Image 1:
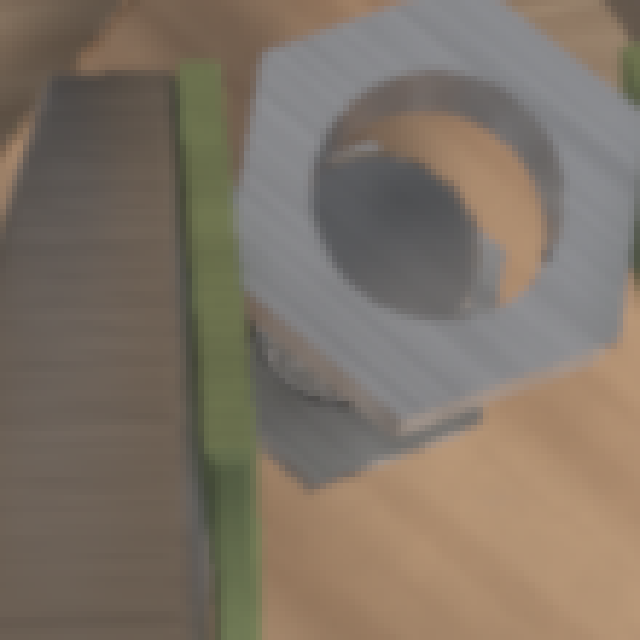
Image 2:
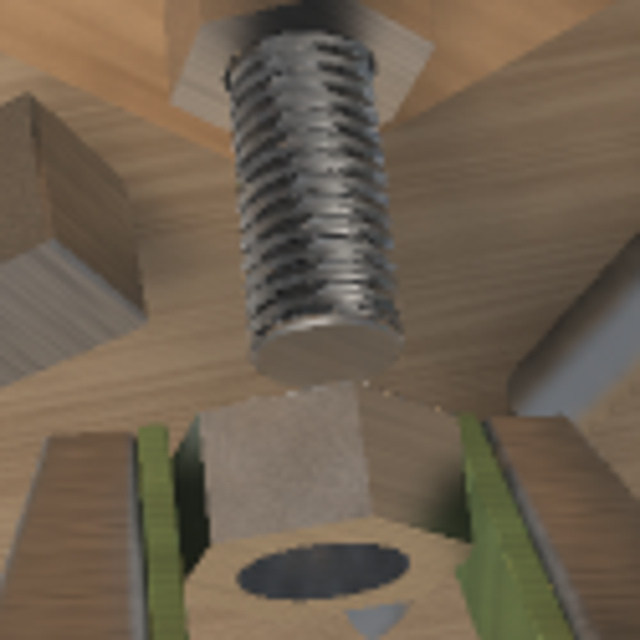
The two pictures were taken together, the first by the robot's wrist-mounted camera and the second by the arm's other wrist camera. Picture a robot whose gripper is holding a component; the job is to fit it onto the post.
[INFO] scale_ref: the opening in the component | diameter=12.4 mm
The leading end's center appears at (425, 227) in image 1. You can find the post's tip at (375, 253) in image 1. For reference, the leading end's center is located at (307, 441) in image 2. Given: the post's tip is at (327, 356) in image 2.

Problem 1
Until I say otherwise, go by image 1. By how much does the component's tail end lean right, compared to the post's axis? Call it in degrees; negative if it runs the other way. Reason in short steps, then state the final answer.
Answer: Leading end at (425, 227)
10 mm back along its center line: (437, 194)
If it were straight, that would be at (444, 197)
The difference has a component of 6.6 px left
At about 20.47 px/mm, that's 6.6 / 20.47 = 0.3 mm
Its tail end leans asin(0.3 / 10) = 2° that way, so its leading end points right
Final answer: -2
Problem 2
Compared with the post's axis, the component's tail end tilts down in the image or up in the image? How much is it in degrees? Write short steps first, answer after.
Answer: Leading end at (425, 227)
10 mm back along its center line: (437, 194)
If it were straight, that would be at (444, 197)
The difference has a component of 2.7 px up in the image
At about 20.29 px/mm, that's 2.7 / 20.29 = 0.1 mm
Its tail end leans asin(0.1 / 10) = 1° that way, so its leading end points down in the image
Final answer: 1 deg up
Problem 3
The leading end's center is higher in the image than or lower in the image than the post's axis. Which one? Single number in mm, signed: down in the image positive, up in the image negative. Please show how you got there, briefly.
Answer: Leading end at (425, 227), post at (375, 253)
Gap along the axis ≈ 6.8 mm
Pushed straight on, it lands at (413, 246)
Its miss has a component of 7.5 px up in the image
Scale that way ≈ 18.19 px/mm
Offset = 7.5 / 18.19 = 0.4 mm
Final answer: -0.4
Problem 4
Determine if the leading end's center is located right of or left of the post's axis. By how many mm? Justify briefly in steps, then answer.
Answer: Leading end at (425, 227), post at (375, 253)
Gap along the axis ≈ 6.8 mm
Pushed straight on, it lands at (413, 246)
Its miss has a component of 37.8 px right
Scale that way ≈ 18.25 px/mm
Offset = 37.8 / 18.25 = 2.1 mm
Final answer: 2.1 mm right
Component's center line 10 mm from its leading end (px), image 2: (322, 570)
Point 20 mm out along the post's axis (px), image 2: (352, 610)
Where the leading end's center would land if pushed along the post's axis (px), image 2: (299, 359)
